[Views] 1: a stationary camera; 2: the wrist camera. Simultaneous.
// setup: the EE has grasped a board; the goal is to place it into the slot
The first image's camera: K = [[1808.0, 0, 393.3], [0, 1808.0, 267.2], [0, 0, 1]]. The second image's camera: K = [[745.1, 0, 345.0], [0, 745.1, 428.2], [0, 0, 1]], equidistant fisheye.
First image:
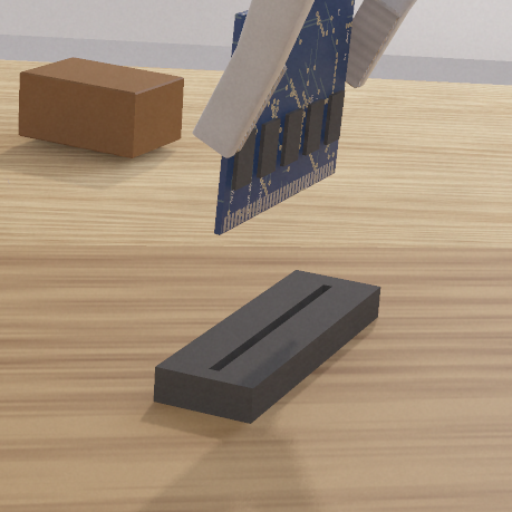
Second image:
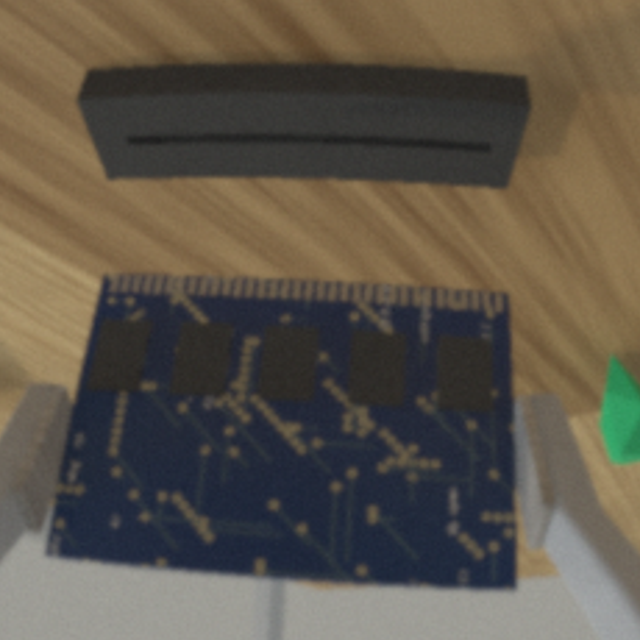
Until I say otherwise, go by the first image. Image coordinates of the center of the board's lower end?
[278, 201]

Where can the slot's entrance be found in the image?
[274, 324]

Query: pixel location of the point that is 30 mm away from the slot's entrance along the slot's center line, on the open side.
[283, 209]

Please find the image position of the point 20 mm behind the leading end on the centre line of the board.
[287, 122]

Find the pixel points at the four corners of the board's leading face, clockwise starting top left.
[216, 232], [327, 173], [332, 174], [223, 234]

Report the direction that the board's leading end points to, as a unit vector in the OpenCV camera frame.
[-0.12, 0.95, 0.30]

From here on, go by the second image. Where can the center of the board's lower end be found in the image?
[302, 281]

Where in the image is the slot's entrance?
[306, 139]

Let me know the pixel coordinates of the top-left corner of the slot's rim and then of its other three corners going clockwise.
[127, 136], [490, 143], [488, 152], [130, 145]

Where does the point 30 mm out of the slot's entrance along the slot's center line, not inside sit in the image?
[294, 267]

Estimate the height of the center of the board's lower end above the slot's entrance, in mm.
32.3 mm

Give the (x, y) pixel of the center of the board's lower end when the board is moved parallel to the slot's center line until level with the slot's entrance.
[314, 141]

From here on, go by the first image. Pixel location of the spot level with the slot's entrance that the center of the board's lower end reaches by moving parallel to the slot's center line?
[269, 326]

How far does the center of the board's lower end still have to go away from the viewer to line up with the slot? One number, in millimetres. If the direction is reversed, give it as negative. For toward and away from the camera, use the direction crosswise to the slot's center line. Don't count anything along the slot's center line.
1.1

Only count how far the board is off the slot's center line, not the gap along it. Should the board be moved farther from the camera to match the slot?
Yes

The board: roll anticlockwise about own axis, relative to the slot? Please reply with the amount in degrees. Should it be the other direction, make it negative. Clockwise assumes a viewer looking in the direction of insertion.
0

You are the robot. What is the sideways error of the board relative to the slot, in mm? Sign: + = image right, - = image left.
-1.2 mm

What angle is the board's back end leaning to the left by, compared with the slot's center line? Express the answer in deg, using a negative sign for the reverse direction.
-2

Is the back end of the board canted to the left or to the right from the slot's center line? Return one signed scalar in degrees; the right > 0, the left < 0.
2

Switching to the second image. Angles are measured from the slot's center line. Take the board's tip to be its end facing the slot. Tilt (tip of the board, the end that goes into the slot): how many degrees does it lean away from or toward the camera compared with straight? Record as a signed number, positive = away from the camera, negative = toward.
2°

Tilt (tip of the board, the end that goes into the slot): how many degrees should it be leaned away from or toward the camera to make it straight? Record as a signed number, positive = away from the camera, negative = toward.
-2°
